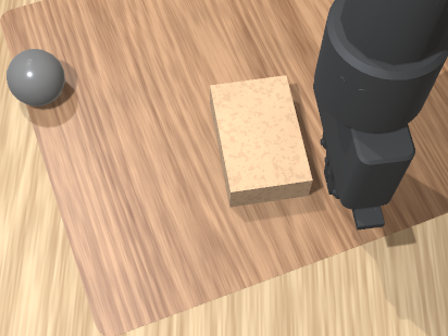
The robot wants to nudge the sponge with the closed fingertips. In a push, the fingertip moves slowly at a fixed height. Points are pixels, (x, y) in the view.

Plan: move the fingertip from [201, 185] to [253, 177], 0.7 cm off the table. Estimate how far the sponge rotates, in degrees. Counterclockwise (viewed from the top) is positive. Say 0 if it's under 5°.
20
